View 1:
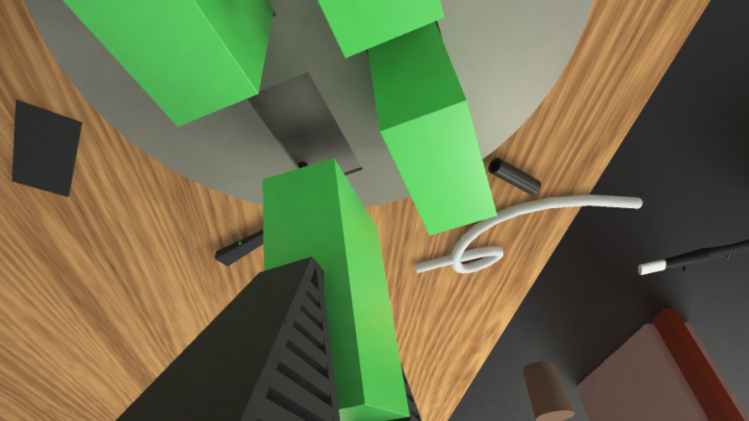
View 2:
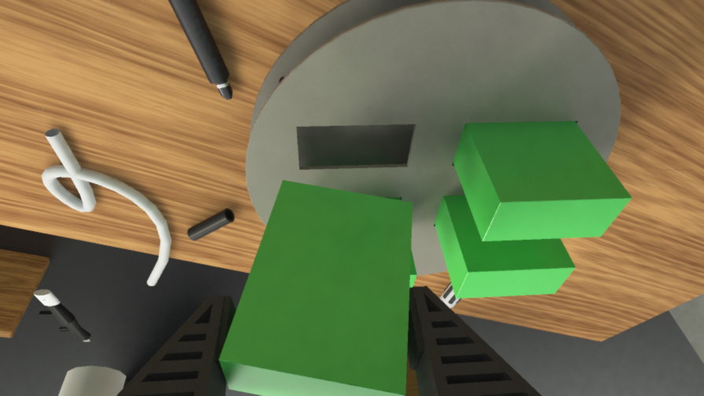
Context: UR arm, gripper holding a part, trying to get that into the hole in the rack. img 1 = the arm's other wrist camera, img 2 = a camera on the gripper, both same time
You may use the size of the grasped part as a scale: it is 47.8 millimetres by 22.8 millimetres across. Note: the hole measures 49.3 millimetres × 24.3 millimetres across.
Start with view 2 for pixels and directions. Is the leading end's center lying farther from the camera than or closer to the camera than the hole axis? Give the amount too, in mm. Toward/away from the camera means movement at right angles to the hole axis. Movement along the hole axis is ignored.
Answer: 3.0 mm farther
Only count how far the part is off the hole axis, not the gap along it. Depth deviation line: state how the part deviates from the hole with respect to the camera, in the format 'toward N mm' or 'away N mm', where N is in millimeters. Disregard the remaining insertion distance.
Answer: away 3.0 mm
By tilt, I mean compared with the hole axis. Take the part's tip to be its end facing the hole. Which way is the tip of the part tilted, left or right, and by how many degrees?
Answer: Right, 12 degrees
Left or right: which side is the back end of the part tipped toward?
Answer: Left
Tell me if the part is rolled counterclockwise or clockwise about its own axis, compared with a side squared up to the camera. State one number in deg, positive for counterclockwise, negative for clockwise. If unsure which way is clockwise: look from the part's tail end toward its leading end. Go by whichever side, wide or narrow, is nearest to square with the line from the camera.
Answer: 1
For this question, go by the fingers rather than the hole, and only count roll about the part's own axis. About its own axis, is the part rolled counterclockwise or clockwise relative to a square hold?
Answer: Clockwise
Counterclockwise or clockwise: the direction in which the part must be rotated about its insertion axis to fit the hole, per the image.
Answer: counterclockwise
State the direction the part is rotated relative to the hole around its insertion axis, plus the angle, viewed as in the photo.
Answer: clockwise, 4°
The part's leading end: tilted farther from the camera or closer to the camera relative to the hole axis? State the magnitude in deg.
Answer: 2 degrees farther
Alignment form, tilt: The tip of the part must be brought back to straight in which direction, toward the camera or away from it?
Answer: The tip must be brought back 2° toward the camera.
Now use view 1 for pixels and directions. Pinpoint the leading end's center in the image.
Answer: (326, 206)
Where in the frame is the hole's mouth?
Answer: (309, 136)
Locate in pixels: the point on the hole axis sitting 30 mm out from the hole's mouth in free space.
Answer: (307, 192)
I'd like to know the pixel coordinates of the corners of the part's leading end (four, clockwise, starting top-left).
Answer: (262, 179), (334, 157), (377, 227), (321, 241)
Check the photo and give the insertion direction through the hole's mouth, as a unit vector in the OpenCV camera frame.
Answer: [-0.07, -0.73, 0.68]
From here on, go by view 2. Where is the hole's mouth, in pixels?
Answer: (355, 147)
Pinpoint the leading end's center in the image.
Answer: (344, 211)
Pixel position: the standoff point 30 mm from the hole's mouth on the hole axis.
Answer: (362, 199)
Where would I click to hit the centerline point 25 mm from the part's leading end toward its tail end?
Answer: (333, 266)
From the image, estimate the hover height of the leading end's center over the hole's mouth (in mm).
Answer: 32.1
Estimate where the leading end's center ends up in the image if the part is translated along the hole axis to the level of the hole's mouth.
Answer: (339, 155)
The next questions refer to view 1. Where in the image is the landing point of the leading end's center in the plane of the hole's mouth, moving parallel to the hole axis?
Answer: (326, 145)
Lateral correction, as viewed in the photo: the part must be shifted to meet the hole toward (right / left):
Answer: Left
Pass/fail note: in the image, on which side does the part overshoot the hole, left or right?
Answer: Right
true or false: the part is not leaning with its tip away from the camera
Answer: true
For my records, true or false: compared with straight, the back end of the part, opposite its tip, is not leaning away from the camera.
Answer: False
